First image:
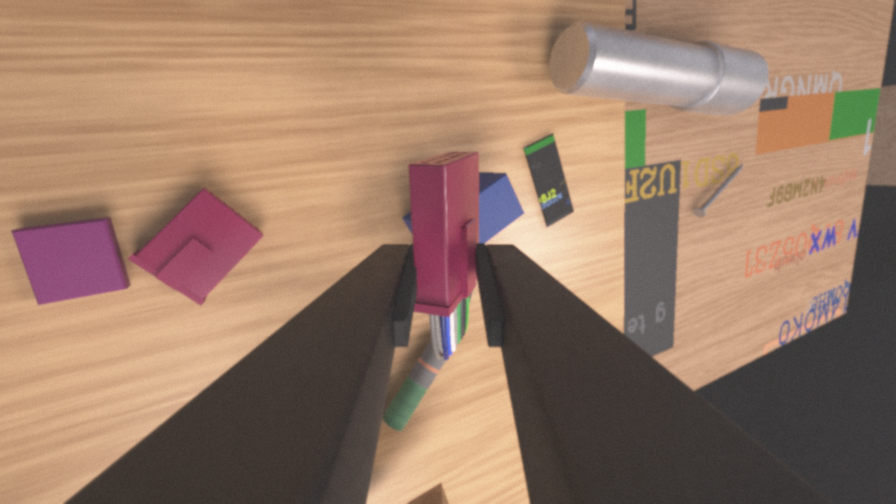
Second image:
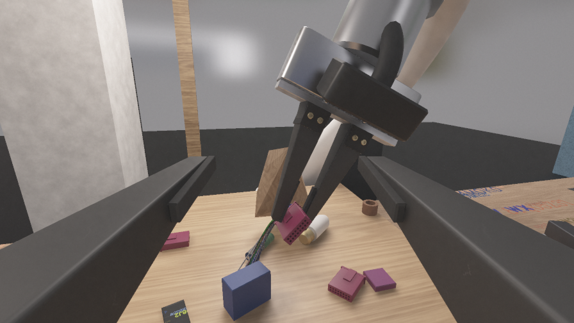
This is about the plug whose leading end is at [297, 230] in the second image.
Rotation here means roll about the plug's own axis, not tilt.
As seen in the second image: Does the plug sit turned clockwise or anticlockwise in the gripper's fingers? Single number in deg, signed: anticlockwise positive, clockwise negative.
-19.5
